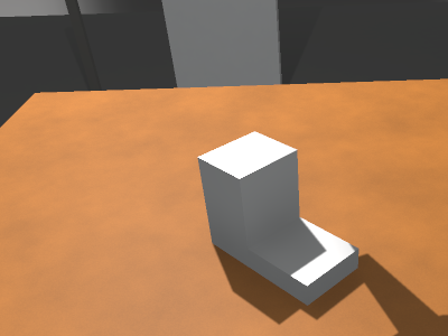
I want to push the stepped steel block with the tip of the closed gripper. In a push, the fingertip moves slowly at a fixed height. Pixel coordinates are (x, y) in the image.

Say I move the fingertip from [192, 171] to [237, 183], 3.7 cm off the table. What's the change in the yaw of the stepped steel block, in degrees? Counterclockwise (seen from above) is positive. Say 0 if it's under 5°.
0
